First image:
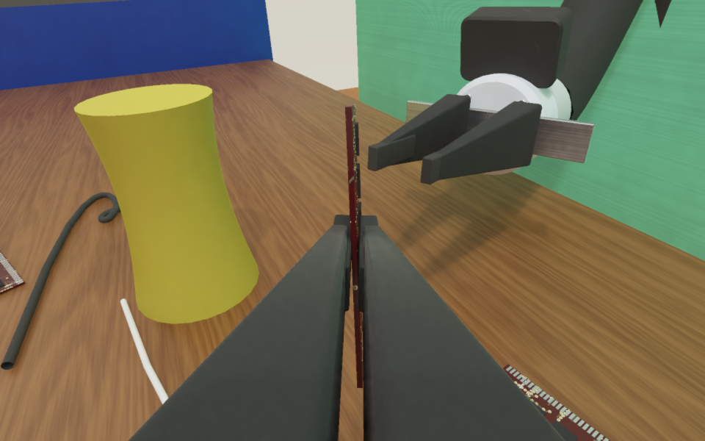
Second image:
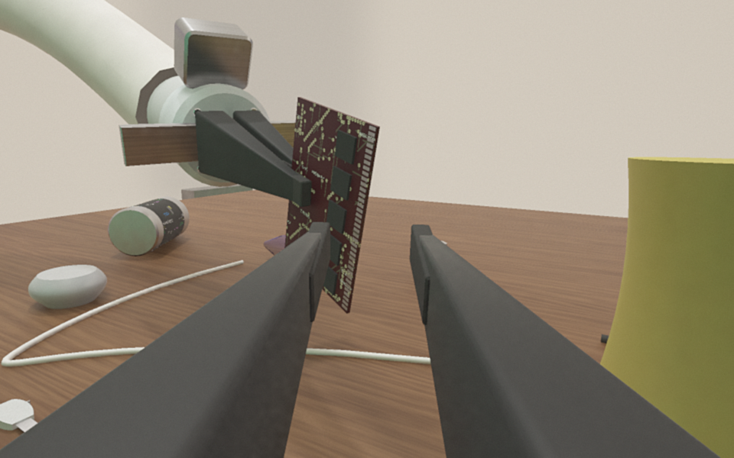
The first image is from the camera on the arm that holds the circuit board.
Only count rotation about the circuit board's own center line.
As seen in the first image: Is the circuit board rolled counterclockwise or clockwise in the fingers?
Counterclockwise

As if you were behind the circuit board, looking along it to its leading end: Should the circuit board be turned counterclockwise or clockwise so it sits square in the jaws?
Clockwise

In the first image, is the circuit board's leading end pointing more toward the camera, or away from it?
Away

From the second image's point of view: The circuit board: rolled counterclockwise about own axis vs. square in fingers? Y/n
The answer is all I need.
No

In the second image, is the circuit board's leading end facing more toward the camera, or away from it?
Toward

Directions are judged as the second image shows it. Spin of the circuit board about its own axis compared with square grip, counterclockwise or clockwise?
Clockwise
